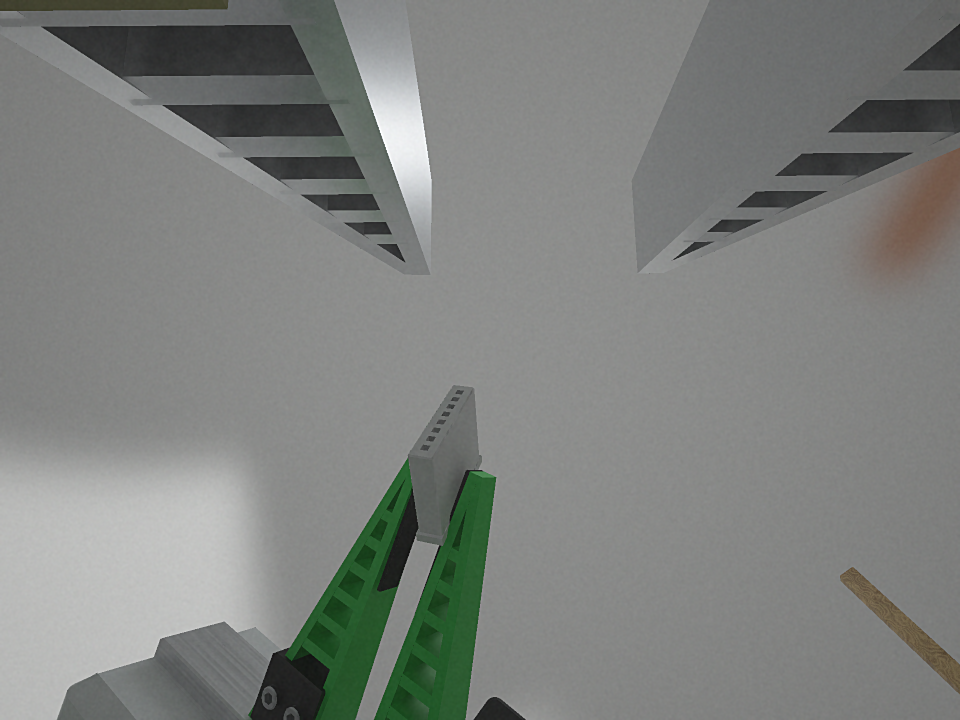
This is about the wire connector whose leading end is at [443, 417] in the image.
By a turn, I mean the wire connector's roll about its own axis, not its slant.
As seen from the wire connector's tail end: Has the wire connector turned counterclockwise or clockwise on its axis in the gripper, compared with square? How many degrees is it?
clockwise, 18°
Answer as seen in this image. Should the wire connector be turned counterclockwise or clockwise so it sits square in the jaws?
clockwise
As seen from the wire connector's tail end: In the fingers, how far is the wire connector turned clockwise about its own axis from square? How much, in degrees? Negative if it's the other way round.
18
